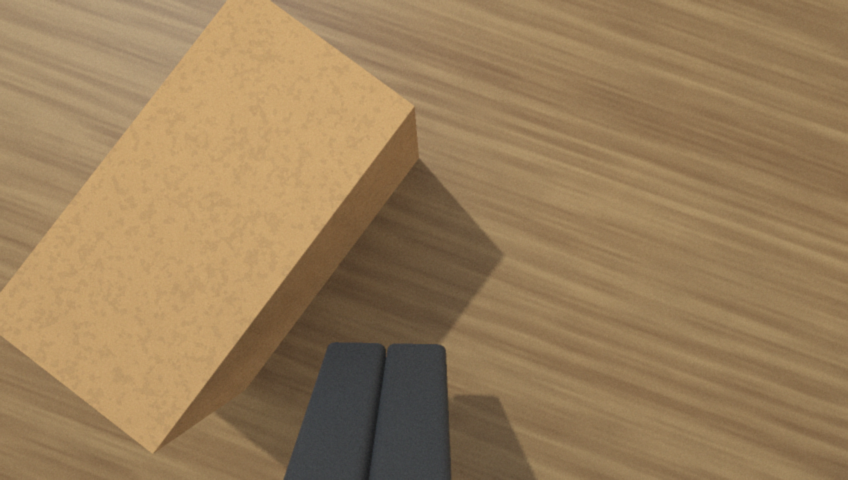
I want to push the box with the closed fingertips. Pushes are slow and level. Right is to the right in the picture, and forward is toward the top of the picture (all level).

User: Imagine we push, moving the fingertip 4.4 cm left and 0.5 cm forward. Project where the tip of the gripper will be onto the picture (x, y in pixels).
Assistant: [158, 348]

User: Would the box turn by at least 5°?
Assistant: Yes.
